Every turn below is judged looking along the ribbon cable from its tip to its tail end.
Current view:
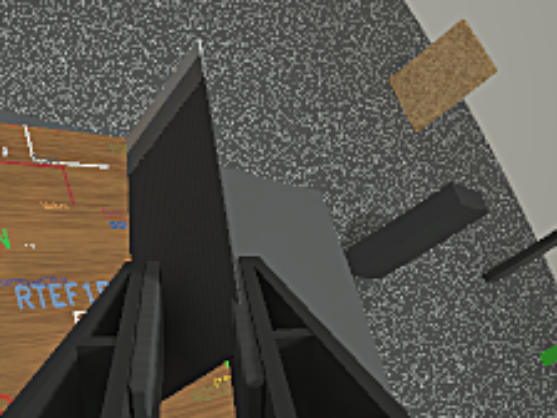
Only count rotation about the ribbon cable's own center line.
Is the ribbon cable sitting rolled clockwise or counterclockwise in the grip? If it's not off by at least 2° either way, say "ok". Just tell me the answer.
Counterclockwise
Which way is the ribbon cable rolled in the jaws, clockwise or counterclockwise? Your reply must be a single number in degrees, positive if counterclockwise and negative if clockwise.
32
